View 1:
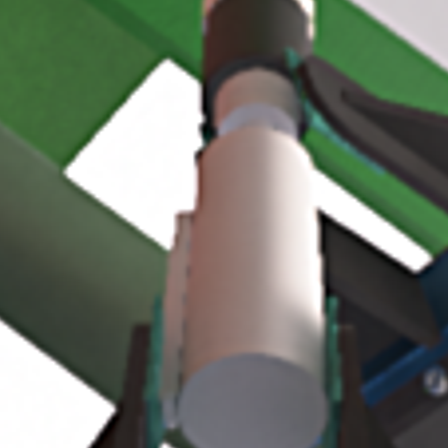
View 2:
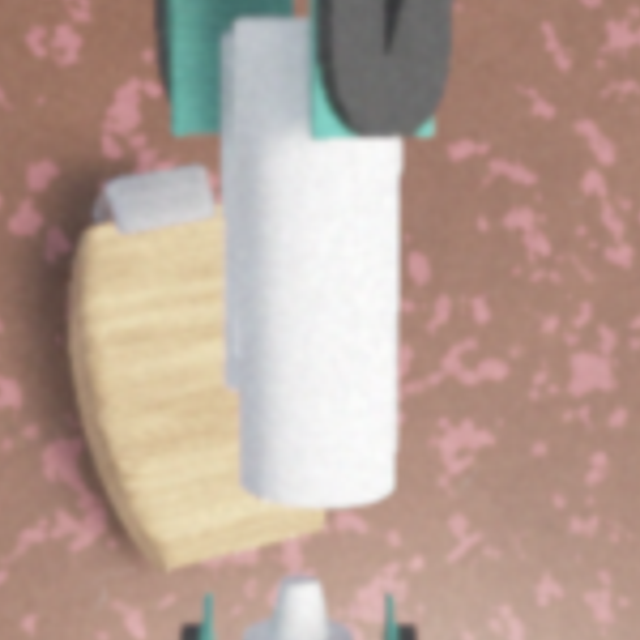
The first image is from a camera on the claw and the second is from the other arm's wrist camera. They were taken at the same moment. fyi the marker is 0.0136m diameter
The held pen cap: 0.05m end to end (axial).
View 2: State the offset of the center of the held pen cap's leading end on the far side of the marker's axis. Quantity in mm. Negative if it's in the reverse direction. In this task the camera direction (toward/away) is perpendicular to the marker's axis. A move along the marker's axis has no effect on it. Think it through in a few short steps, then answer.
View 2: leading end at [316, 485], marker at [298, 580]
View 1: leading end at [253, 176], marker at [257, 159]
Let g be the gap along the axis, d the offset away from view 2's camera, and s the offset to the right in view 2
s ≈ 1.9 mm
In view 2 it looks 10.5 mm out along the axis: 0.94 g + 0.33 d = 10.5
In view 1 it looks 2.5 mm out along the axis: 0.53 g - 0.62 d - 0.58 s = 2.5
Solving: g = 10.2 mm, d = 2.9 mm
Answer: 2.9

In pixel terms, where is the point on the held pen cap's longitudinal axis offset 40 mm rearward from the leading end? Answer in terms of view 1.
[253, 356]

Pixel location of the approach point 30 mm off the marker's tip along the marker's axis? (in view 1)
[257, 278]

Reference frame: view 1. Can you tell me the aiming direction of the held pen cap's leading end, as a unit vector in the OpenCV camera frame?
[0.01, -0.49, 0.87]

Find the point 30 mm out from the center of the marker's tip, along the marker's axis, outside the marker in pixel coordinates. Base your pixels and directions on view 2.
[298, 311]

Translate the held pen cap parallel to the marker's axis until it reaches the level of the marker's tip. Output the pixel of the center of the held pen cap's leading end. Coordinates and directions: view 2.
[315, 572]

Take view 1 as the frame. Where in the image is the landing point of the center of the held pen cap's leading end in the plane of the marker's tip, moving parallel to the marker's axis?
[254, 140]
